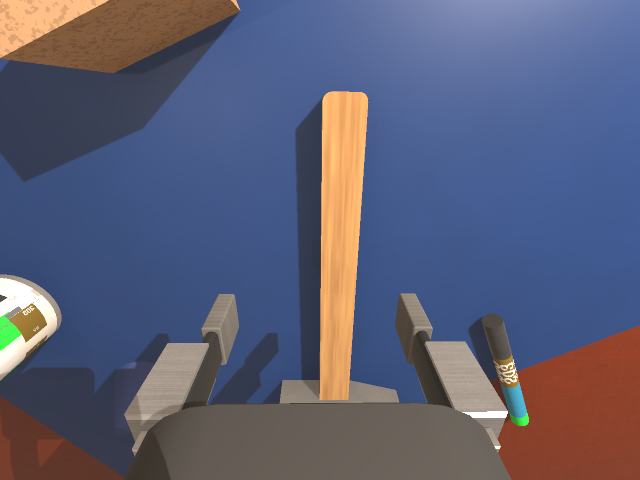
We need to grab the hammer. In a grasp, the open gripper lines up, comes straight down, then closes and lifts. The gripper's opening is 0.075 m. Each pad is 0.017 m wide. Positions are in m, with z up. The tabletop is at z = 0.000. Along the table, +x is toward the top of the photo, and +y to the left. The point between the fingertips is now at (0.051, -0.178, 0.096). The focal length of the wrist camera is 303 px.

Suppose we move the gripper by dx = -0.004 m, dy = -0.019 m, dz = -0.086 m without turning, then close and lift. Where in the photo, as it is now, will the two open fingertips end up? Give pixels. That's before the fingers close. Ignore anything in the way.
(291, 240) and (393, 240)

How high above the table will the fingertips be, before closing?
0.009 m

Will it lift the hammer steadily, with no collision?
No

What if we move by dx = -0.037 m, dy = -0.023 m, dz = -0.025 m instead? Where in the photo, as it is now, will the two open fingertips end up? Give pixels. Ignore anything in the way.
(293, 333) and (418, 332)

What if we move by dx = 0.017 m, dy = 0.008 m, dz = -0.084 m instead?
(251, 215) and (358, 215)

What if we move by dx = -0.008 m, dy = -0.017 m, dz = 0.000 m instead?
(274, 324) and (429, 324)

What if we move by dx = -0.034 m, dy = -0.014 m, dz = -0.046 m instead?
(281, 308) and (395, 308)
